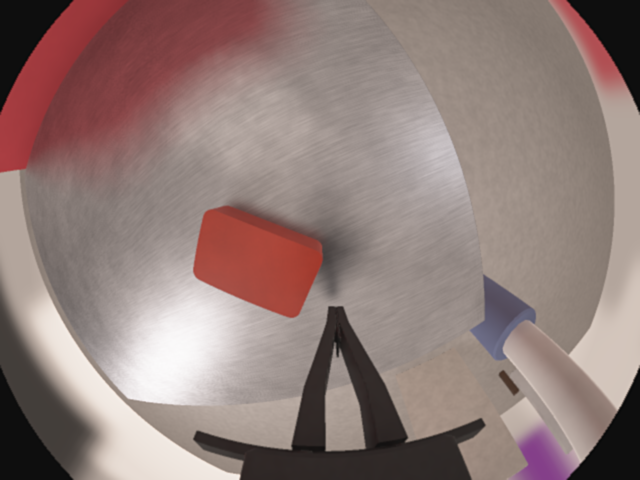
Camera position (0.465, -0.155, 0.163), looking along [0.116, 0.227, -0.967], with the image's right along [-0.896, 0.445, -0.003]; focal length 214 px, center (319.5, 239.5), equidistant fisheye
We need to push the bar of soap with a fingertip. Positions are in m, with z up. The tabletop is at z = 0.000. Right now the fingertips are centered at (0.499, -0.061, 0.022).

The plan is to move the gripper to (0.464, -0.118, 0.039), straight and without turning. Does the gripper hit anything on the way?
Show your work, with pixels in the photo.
Path of the gripper's tip: (335, 315) to (350, 239)
Height above the table: 0.022 m to 0.039 m
Nothing is in the way.
Answer: No
